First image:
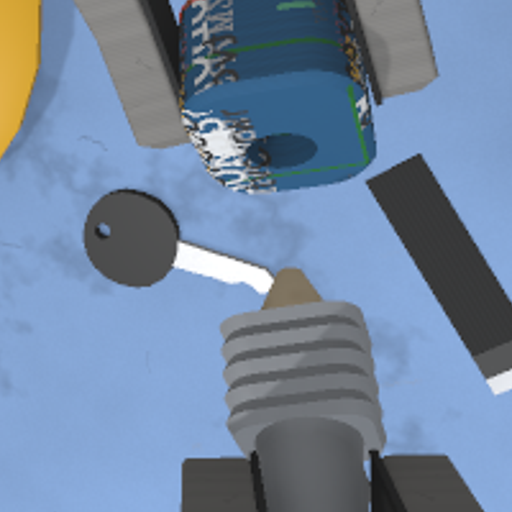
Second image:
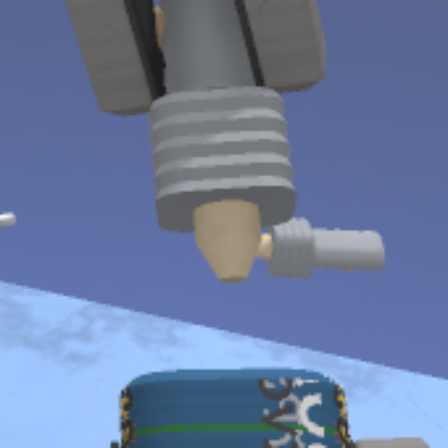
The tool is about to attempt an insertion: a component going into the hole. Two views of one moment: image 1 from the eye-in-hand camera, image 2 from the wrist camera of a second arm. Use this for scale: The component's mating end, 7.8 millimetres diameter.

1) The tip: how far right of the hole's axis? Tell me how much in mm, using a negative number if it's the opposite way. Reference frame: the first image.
-0.3
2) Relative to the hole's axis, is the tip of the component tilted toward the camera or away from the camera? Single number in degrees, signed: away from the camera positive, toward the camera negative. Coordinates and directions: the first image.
+3.4
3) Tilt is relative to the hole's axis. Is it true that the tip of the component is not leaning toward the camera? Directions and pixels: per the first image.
Yes
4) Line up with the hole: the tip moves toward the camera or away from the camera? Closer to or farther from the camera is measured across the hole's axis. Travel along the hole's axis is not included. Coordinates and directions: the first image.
toward
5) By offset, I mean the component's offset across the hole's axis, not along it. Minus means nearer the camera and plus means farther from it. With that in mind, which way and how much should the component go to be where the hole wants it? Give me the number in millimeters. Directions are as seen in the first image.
-4.6 mm
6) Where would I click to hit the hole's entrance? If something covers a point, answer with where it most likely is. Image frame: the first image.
(281, 152)
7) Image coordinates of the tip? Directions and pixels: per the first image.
(289, 273)
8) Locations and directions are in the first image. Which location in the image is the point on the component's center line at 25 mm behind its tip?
(313, 482)
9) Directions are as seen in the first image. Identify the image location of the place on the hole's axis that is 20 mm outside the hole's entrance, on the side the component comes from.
(294, 302)
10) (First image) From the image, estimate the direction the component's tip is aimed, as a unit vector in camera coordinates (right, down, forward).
[-0.02, -0.78, 0.62]
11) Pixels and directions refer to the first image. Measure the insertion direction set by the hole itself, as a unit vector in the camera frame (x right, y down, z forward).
[0.00, -0.82, 0.57]
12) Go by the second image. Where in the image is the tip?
(233, 279)
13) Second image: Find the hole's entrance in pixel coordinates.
(233, 399)
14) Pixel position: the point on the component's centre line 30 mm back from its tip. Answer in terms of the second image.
(207, 48)
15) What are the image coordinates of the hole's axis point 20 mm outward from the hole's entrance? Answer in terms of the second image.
(221, 220)
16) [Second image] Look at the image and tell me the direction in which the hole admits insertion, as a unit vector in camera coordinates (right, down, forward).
[-0.02, 0.86, -0.50]
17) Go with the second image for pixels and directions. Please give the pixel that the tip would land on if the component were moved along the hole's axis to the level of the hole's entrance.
(242, 407)
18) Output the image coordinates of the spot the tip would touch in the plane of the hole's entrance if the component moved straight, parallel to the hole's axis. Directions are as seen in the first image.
(280, 170)
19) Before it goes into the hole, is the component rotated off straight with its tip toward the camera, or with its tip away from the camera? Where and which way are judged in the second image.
It's rotated with its tip away from the camera.
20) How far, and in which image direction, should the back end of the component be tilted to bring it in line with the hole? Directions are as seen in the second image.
2.0° to the right
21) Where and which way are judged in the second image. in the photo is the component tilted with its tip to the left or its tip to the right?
right
